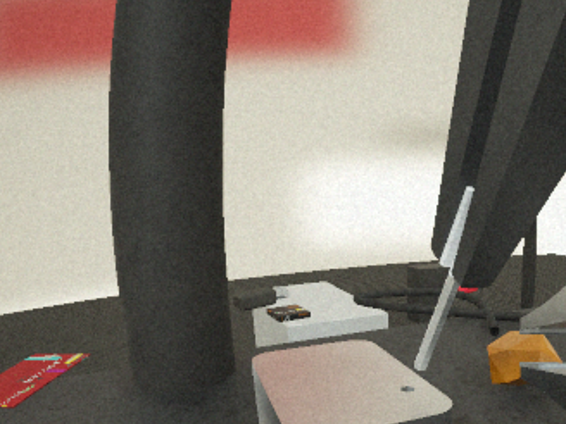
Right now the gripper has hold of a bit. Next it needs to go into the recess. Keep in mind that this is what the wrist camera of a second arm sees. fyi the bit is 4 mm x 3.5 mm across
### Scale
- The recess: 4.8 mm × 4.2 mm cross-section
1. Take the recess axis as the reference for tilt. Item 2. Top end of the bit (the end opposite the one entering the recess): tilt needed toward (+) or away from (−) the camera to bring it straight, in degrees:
-18.2°

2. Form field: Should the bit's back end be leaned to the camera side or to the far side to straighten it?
The back end should be leaned 18.2° to the far side.

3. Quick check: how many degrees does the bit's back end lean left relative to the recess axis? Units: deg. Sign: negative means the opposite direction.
-16.7

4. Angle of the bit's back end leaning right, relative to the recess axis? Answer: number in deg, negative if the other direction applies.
16.7

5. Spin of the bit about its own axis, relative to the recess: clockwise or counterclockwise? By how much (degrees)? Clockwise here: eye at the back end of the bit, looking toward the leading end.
Unclear from this view: somewhere between 50.0 degrees clockwise and 8.0 degrees counterclockwise. A closer look or another angle would help.
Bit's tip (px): (419, 367)
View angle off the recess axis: 66.8 degrees
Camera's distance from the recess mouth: 14.7 cm
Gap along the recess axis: 7.4 mm
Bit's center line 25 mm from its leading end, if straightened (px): (419, 283)
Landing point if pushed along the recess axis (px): (419, 390)
